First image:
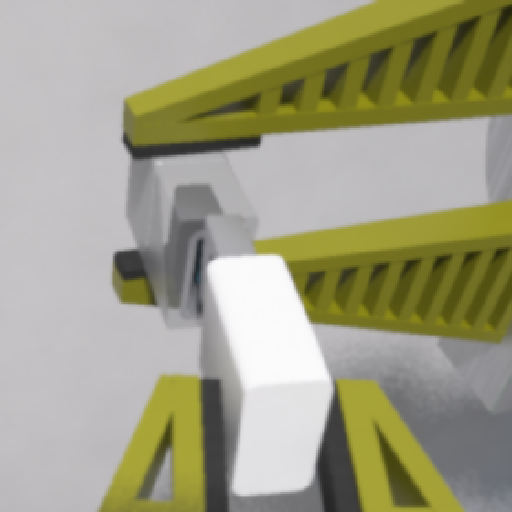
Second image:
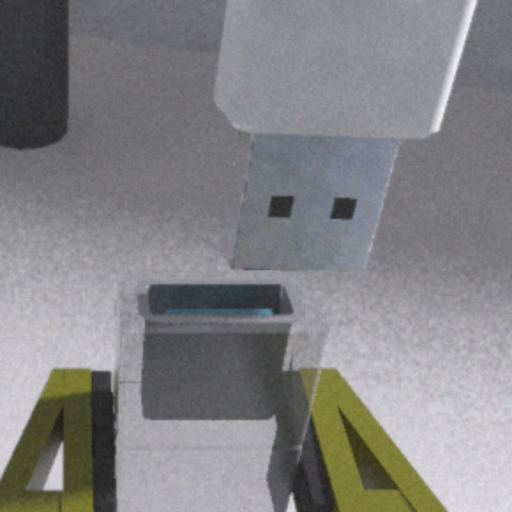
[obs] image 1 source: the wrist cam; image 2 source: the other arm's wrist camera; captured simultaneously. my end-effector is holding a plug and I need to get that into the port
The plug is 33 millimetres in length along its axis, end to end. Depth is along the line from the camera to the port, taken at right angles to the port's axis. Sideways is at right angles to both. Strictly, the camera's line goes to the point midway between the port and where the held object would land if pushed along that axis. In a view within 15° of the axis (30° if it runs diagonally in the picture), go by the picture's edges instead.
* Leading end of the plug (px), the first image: [219, 255]
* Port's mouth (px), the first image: [210, 275]
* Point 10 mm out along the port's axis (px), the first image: [232, 325]
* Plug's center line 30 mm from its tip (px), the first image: [274, 423]
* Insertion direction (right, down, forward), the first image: [-0.23, -0.74, 0.63]
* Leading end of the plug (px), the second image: [290, 261]
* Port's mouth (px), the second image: [218, 299]
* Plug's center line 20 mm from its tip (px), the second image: [344, 10]
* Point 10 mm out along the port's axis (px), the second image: [232, 195]
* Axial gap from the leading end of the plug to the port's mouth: 3.5 mm
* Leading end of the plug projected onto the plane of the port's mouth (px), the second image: [284, 295]
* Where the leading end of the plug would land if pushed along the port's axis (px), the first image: [212, 238]
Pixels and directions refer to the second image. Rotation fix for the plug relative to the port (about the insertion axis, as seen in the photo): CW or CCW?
CW
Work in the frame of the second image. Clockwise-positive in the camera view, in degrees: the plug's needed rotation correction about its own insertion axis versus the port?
4°
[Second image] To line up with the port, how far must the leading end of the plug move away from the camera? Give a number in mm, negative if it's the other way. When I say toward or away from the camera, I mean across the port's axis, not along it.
-2.1
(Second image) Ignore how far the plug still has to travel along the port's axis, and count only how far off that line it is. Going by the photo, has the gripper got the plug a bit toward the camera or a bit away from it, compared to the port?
A bit away from the camera, 2.1 mm.
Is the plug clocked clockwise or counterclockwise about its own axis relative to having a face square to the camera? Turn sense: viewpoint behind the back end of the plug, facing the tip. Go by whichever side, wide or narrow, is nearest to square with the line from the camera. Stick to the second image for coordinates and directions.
Counterclockwise
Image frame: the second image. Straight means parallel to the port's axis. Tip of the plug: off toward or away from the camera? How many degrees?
Toward, 7°
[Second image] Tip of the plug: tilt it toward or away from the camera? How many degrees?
Away, 7°
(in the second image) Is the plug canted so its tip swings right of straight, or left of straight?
Left
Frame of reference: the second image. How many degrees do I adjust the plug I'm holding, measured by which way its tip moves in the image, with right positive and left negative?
2°
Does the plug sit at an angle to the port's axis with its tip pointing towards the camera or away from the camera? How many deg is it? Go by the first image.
Away, 6 degrees
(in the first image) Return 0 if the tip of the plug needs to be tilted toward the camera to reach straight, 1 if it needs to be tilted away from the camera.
0
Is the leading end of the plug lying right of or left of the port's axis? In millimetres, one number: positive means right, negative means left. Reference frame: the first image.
2.2
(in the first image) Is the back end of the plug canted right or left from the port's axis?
Left
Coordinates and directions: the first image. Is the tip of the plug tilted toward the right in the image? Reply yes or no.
yes
